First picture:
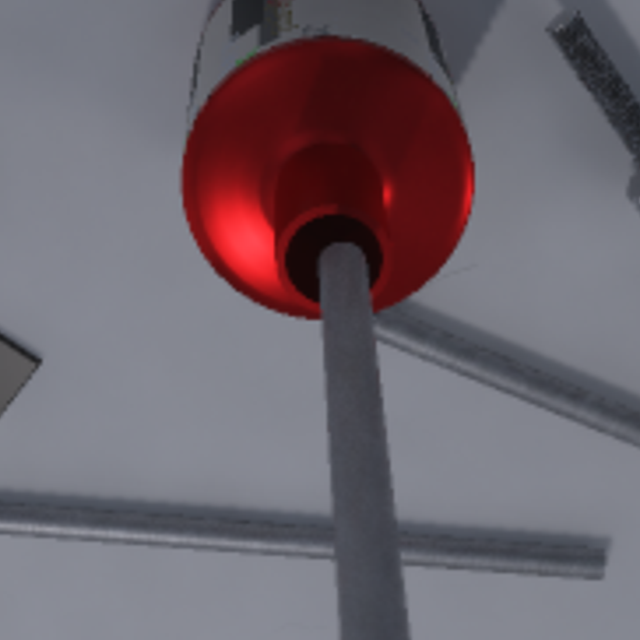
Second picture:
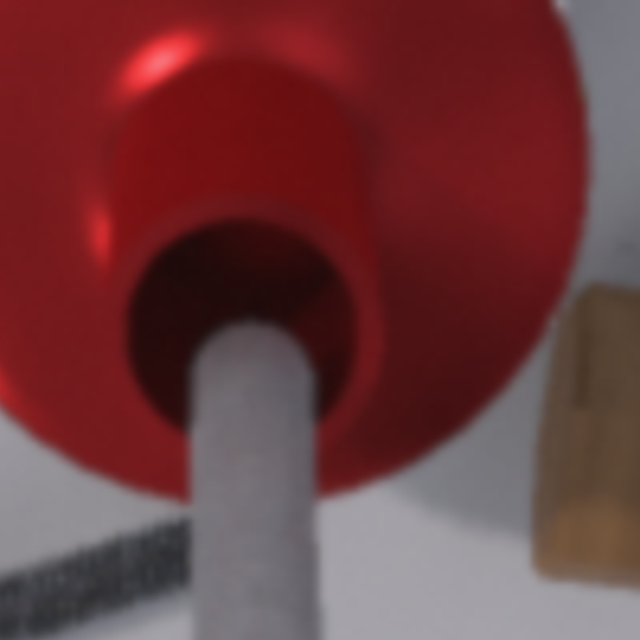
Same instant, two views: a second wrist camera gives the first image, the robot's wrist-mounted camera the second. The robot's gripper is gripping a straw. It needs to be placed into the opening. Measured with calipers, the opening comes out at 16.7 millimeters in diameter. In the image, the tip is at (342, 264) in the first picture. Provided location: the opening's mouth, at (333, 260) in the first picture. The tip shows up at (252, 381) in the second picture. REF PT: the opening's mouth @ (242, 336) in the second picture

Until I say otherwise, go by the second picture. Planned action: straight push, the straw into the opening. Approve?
Yes. It's lined up and straight, so slide it straight in.
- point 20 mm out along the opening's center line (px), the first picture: (337, 309)
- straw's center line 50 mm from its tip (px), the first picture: (354, 401)
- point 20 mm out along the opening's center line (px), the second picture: (242, 445)
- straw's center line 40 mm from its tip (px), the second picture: (256, 623)
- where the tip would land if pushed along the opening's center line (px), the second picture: (251, 358)
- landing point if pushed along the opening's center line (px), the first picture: (341, 254)
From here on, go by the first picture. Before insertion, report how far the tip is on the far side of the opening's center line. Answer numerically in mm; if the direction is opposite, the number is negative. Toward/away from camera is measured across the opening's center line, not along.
-1.0
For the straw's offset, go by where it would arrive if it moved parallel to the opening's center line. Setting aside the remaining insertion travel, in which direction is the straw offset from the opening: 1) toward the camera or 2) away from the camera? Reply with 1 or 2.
1
